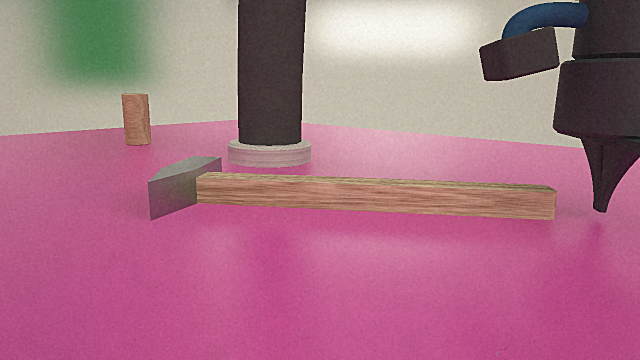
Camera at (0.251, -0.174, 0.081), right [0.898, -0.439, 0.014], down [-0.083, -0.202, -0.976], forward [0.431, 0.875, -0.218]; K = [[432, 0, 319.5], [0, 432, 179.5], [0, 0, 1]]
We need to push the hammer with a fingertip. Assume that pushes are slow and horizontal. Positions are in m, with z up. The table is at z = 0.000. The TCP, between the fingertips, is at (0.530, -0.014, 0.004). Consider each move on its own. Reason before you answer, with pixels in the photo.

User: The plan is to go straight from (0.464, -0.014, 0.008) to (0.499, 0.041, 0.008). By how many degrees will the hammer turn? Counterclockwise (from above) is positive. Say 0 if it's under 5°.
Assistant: Center of mass: (212, 183)
Path: (528, 217) to (496, 190)
Looking along the push, its line passes 0.202 m right of the center of mass.
Pushing on the right turns it counterclockwise.
Answer: 13

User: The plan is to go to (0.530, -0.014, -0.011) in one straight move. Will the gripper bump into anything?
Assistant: Path of the gripper's tip: (599, 210) to (595, 233)
Height above the table: 0.004 m to -0.011 m
After 0.004 m, a finger hits the table at (594, 216).
Answer: Yes.

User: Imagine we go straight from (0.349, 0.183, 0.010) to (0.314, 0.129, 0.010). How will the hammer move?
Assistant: Center of mass: (212, 183)
Path: (238, 168) to (211, 185)
Looking along the push, its line passes 0.002 m right of the center of mass.
That leaves almost no lever to turn it.
Answer: It slides along with almost no turn.
